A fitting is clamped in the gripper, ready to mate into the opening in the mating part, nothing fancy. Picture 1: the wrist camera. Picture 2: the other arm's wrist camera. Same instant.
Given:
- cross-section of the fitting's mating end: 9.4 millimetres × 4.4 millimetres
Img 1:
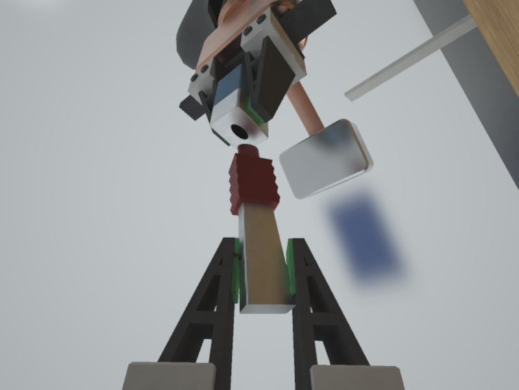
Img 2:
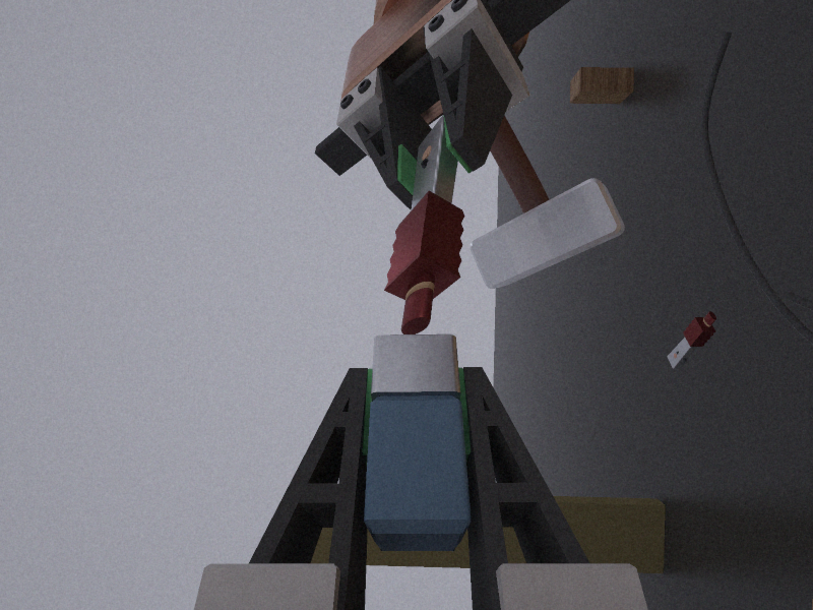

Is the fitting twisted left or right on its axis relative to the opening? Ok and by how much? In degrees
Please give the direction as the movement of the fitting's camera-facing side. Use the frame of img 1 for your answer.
33 degrees left

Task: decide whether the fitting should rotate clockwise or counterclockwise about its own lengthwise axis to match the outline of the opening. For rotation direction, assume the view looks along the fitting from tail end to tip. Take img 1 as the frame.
Clockwise

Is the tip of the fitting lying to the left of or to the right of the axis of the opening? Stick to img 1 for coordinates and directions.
Right

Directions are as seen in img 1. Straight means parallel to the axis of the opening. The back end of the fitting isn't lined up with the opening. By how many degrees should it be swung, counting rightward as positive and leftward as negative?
-7°

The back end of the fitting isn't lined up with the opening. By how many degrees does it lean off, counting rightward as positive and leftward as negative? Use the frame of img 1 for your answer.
+7°

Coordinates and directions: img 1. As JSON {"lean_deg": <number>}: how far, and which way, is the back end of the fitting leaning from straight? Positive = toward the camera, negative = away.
{"lean_deg": 3}

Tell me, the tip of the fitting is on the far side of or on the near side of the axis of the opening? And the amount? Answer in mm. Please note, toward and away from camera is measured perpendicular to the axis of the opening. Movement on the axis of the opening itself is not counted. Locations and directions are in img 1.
4.1 mm to the far side

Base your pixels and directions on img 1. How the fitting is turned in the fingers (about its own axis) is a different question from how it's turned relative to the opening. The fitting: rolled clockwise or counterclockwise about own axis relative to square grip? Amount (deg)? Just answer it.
19 degrees clockwise

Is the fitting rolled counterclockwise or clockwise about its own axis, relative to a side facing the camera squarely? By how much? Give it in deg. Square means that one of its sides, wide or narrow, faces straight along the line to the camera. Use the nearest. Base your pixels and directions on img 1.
22 degrees clockwise

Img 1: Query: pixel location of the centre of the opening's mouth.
(239, 132)

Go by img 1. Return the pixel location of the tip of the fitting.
(248, 147)

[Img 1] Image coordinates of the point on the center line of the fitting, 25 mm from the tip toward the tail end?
(253, 192)

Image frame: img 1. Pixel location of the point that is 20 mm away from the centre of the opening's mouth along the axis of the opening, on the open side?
(236, 166)

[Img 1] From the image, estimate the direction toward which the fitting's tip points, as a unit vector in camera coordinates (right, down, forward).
[-0.11, -0.76, 0.64]

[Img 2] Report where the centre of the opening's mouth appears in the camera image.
(415, 360)

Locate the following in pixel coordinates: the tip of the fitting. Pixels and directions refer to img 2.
(415, 326)

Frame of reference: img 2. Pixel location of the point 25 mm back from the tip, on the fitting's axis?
(426, 239)

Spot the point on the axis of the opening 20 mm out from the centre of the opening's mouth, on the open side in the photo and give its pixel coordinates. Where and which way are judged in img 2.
(414, 288)

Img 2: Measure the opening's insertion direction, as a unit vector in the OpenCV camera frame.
[0.00, 0.80, -0.61]

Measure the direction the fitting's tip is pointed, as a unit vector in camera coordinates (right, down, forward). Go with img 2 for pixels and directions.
[-0.12, 0.81, -0.57]

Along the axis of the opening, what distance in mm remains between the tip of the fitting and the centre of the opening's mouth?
4.8 mm

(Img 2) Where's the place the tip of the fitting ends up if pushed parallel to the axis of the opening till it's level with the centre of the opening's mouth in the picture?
(415, 346)

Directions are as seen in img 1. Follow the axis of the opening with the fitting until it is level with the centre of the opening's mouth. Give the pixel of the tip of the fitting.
(248, 140)
